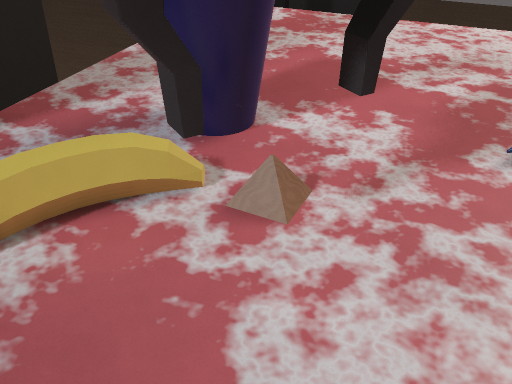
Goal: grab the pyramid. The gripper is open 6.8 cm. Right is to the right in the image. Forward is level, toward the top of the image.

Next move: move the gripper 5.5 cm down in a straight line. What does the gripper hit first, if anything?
Nothing
